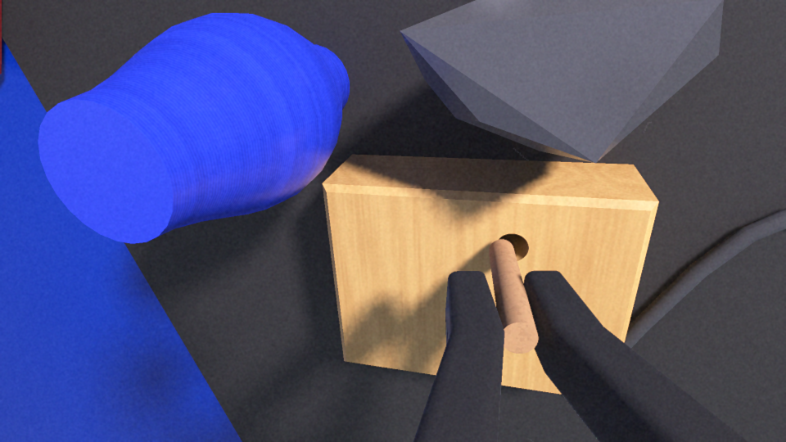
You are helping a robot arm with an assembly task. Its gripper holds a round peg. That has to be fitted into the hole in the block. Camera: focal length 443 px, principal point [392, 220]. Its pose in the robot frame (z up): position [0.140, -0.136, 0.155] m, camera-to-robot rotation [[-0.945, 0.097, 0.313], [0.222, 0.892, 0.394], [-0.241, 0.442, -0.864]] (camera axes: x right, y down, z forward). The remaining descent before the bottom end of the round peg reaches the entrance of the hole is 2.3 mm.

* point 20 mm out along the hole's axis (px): [511, 286]

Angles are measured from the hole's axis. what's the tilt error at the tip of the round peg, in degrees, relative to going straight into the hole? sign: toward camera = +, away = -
-7°

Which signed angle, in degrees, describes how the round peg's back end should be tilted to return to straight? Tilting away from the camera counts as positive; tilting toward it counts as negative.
+7°

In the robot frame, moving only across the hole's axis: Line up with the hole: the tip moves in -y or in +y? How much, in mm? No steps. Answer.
1 mm +y
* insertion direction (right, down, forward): [0.24, -0.44, 0.86]
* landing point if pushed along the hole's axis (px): [501, 246]
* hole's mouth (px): [511, 247]
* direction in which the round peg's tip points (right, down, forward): [0.15, -0.32, 0.93]

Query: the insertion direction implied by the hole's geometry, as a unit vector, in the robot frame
[0.00, 0.00, -1.00]

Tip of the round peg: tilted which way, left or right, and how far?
6° to the left
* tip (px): [501, 250]

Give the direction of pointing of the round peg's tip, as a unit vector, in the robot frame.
[0.12, 0.11, -0.99]
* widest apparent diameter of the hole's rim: 33 px
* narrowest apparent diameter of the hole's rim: 28 px

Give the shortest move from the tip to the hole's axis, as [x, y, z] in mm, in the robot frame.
[-3.0, 0.5, 0.0]
